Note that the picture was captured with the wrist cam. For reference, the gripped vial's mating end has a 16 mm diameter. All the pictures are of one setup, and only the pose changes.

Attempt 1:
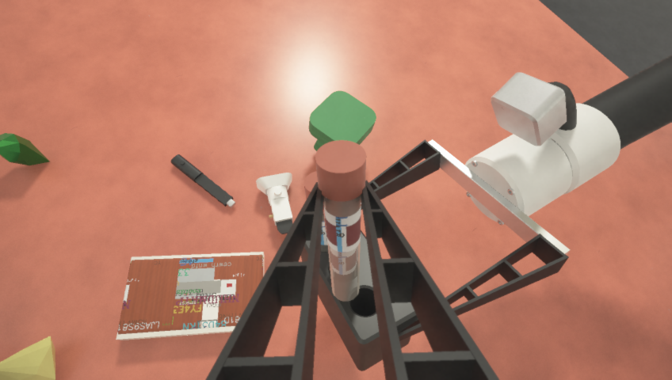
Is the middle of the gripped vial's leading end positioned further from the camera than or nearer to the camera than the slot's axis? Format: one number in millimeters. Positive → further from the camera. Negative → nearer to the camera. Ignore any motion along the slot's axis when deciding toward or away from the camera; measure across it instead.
2.5
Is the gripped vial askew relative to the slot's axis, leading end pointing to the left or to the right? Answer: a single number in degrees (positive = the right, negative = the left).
0
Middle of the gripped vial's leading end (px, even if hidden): [345, 289]
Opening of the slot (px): [364, 300]
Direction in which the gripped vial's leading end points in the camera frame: [0.04, 0.70, 0.71]

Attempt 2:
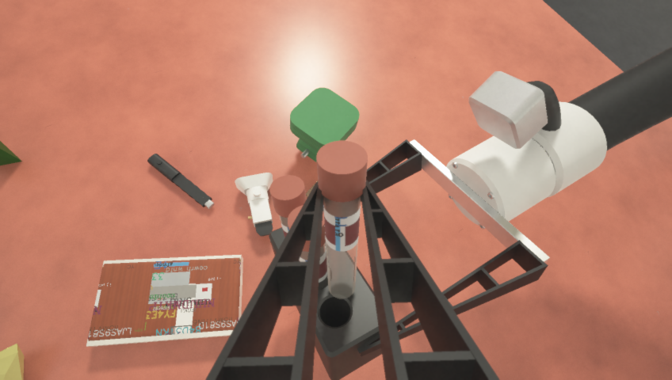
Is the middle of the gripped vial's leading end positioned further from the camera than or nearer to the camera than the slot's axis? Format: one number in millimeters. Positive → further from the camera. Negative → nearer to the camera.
12.3
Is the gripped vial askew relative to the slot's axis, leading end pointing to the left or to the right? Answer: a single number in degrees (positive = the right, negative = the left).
-2
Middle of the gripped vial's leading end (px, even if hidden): [341, 287]
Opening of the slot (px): [335, 310]
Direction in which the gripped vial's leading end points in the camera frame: [0.01, 0.69, 0.73]

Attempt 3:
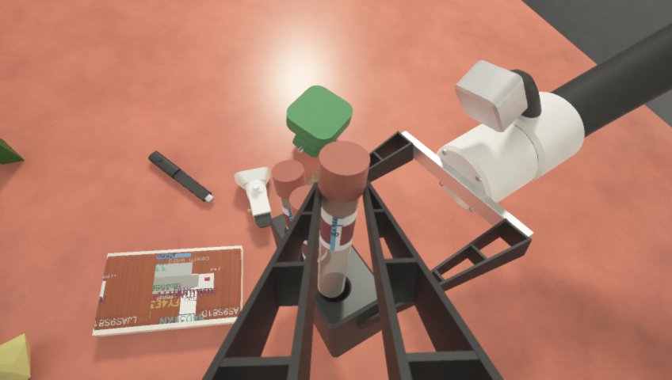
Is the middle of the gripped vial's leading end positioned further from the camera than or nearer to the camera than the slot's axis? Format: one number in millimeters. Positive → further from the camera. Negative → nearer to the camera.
-1.8
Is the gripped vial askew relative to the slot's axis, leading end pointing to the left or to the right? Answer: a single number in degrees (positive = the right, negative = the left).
-6
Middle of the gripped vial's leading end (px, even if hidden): [330, 285]
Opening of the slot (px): [334, 287]
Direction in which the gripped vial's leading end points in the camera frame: [-0.06, 0.68, 0.73]

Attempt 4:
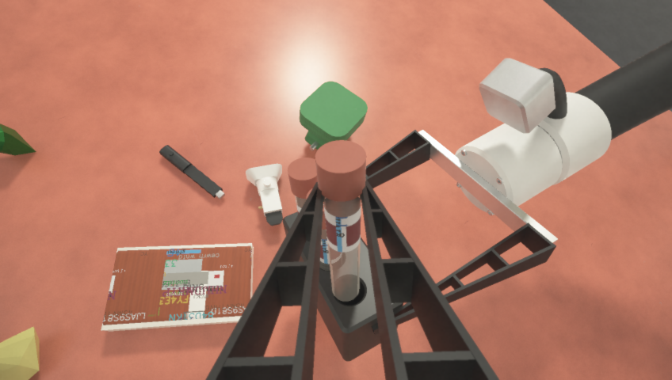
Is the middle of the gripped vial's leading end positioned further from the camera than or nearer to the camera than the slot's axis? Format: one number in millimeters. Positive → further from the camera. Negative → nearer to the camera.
-0.3
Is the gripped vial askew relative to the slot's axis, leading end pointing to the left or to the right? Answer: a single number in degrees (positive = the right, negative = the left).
0
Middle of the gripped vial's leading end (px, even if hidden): [345, 289]
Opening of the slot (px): [349, 289]
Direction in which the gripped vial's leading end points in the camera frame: [0.04, 0.70, 0.71]

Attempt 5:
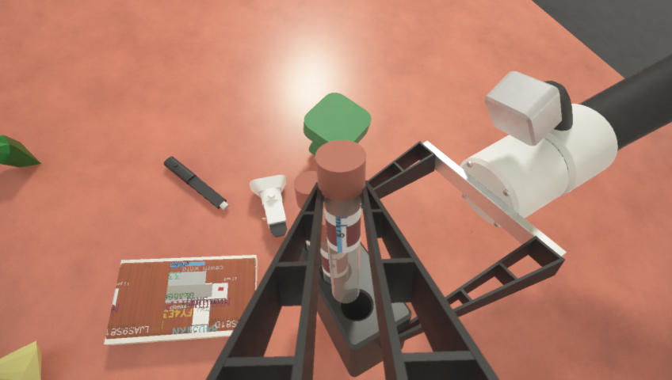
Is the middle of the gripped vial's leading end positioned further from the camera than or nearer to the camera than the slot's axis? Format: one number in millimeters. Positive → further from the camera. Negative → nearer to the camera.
5.6
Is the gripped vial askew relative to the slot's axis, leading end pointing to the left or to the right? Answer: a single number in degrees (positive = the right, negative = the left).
0
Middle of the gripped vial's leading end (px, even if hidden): [345, 291]
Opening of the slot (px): [356, 304]
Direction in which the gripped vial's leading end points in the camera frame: [0.04, 0.71, 0.70]

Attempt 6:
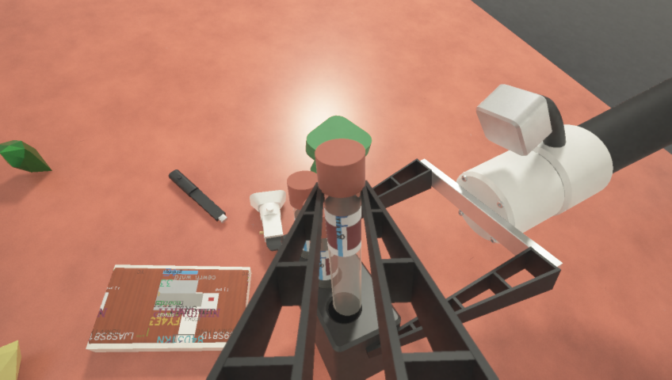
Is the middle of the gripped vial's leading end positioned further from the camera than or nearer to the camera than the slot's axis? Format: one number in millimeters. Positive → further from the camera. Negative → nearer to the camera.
1.6
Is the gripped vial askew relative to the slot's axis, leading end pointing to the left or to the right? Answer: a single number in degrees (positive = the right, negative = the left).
1
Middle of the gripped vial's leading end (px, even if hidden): [347, 303]
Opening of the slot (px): [344, 307]
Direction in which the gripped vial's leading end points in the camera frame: [0.05, 0.78, 0.63]

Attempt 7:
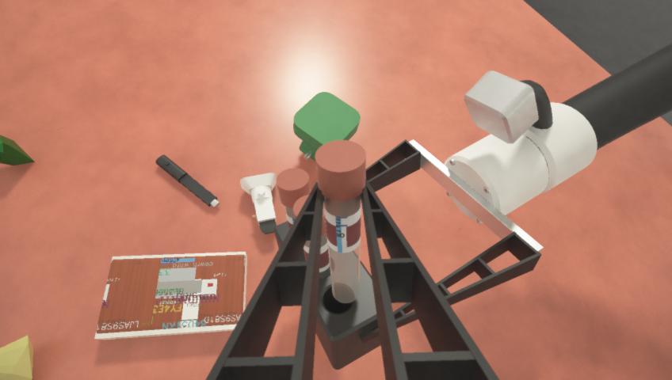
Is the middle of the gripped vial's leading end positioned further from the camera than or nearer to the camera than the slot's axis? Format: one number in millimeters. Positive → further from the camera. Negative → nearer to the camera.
0.5
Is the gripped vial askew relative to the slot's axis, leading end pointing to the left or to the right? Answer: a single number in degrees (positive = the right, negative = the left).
0
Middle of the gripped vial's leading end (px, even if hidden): [345, 291]
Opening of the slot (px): [337, 298]
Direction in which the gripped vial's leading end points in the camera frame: [0.04, 0.71, 0.70]

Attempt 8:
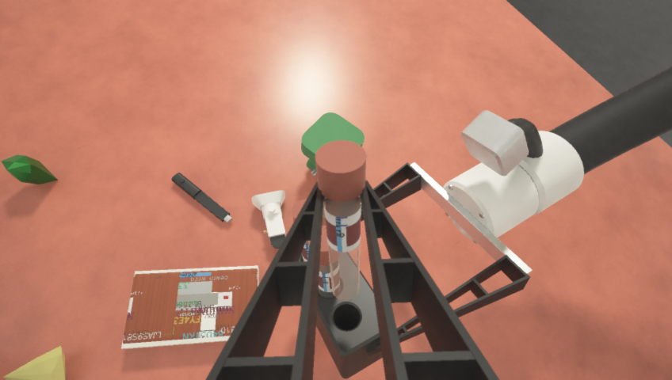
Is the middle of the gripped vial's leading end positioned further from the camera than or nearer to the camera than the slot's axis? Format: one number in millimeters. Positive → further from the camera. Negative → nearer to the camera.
0.0
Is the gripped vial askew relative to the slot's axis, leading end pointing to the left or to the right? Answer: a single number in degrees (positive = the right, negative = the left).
0
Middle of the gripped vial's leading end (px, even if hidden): [345, 289]
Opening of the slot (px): [346, 316]
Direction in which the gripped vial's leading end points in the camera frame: [0.04, 0.70, 0.71]
